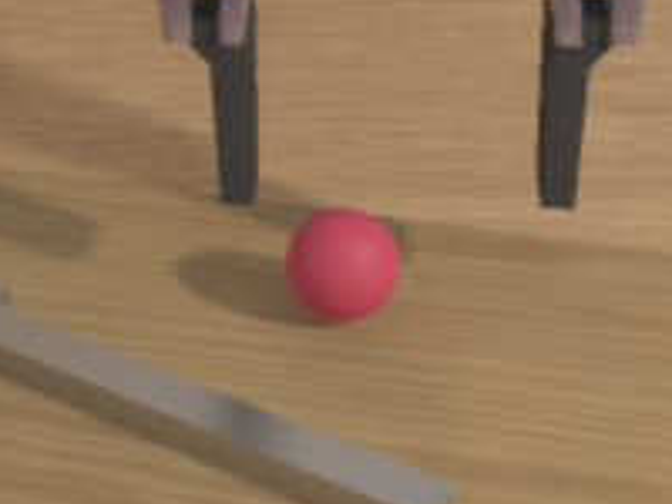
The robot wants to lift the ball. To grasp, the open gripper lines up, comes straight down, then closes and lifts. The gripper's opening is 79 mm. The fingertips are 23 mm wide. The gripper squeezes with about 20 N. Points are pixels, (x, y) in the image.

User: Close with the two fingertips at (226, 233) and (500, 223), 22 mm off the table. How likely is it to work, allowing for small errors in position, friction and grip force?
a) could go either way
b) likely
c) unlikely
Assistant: a
